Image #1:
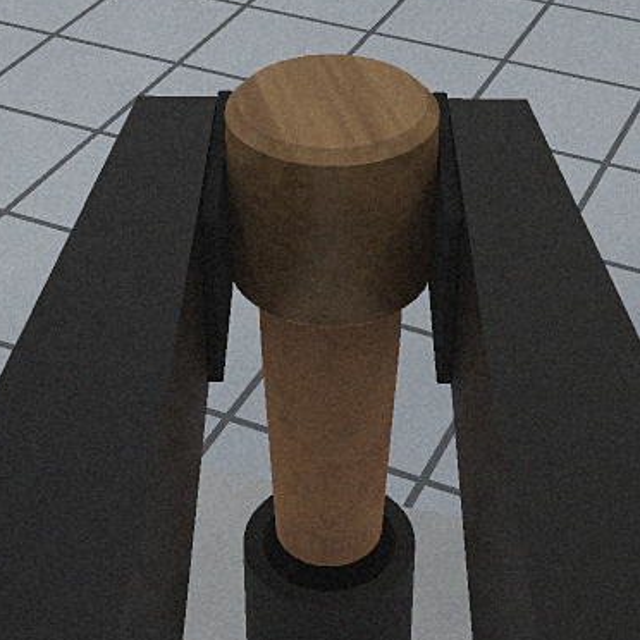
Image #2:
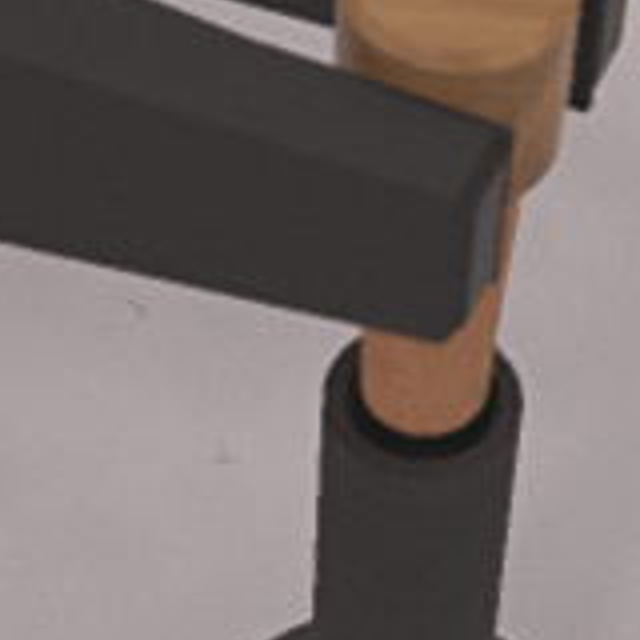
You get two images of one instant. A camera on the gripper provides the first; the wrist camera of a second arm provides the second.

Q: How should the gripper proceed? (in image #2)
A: It's lined up and straight, so push it straight in.
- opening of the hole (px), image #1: (329, 539)
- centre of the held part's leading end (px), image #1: (328, 526)
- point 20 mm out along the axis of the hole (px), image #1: (330, 377)
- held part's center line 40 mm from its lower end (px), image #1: (331, 169)
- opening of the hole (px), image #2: (422, 398)
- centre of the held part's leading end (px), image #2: (424, 384)
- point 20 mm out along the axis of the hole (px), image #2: (435, 237)
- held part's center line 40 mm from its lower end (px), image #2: (453, 38)
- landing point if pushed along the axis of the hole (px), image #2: (423, 398)
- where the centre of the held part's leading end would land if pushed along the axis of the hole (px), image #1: (328, 539)
